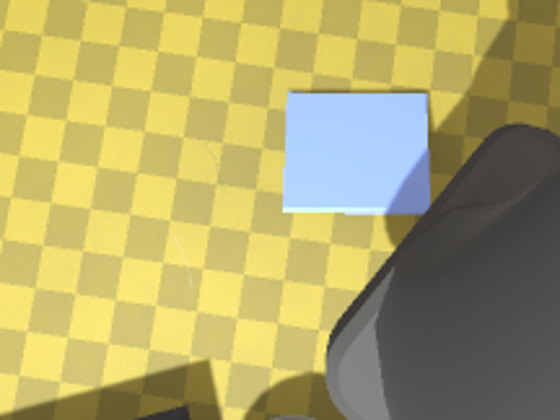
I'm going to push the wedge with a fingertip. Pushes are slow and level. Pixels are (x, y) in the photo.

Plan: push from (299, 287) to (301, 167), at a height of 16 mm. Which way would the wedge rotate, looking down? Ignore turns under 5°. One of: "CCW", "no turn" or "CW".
CW
